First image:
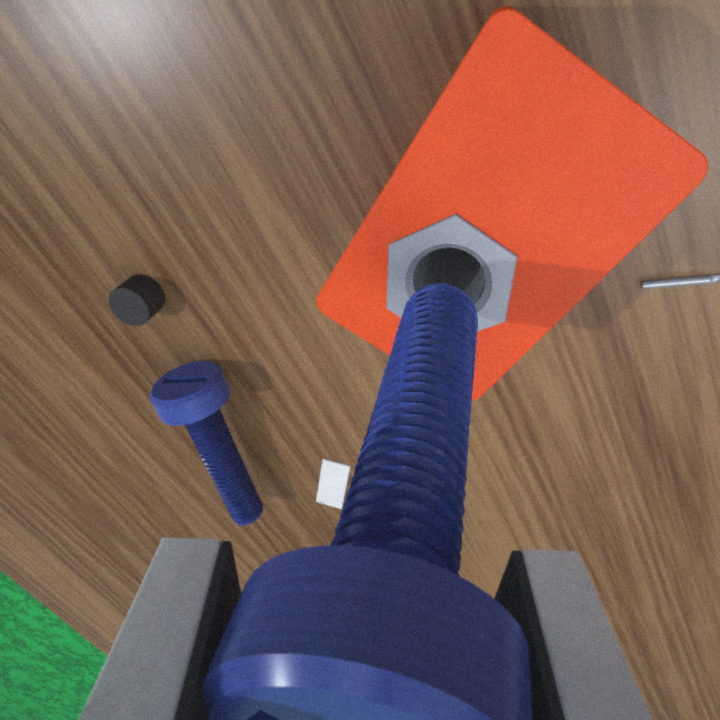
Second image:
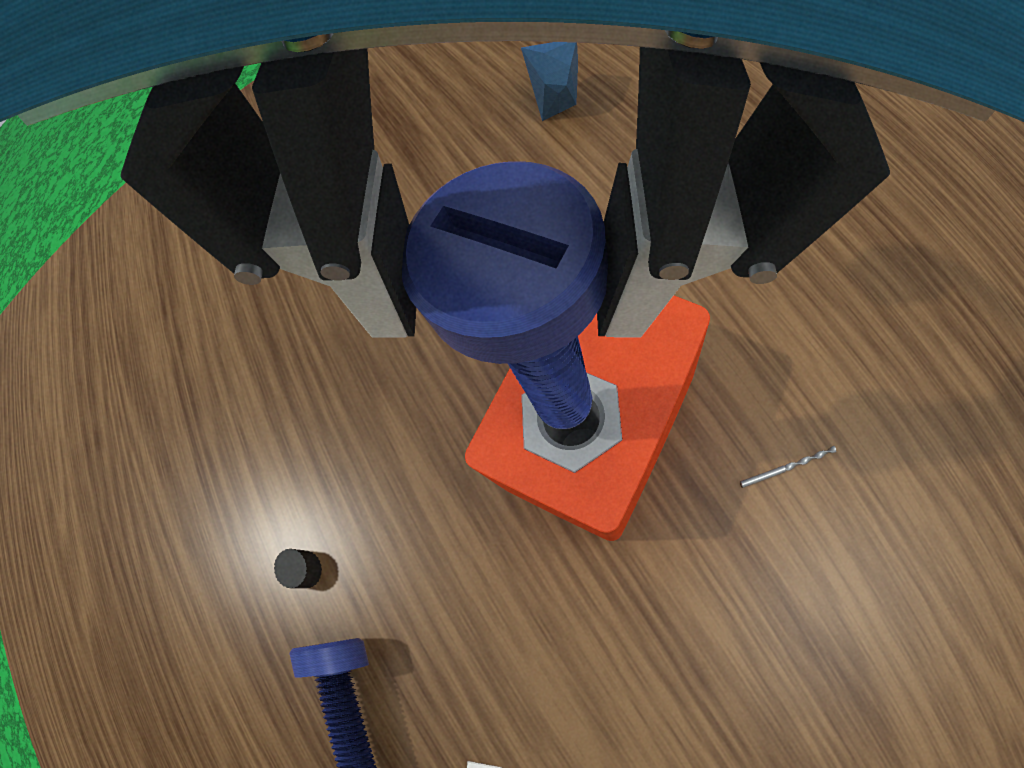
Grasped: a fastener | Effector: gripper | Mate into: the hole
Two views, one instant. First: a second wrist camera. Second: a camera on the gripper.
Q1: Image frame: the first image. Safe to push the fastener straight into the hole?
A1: Yes. It's lined up and straight, so push it straight in.

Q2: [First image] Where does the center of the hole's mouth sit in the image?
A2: (448, 284)

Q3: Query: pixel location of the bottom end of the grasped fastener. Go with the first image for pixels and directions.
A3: (440, 315)

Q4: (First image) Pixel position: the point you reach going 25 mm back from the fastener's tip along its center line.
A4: (430, 369)

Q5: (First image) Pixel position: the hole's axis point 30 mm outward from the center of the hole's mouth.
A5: (438, 337)

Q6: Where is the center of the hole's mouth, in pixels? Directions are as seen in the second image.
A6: (570, 416)

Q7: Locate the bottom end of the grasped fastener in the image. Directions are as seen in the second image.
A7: (563, 402)

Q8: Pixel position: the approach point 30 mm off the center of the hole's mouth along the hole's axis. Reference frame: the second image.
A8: (561, 391)

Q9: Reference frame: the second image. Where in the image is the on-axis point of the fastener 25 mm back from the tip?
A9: (554, 377)

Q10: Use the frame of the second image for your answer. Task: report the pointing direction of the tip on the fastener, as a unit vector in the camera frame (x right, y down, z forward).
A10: [0.20, 0.32, 0.93]

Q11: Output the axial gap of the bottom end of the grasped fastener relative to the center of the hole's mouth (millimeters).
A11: 19 mm

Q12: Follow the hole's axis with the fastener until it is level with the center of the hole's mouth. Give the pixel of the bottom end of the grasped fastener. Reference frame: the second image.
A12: (569, 416)

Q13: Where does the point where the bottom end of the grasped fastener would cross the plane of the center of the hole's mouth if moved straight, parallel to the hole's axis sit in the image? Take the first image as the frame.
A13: (446, 284)
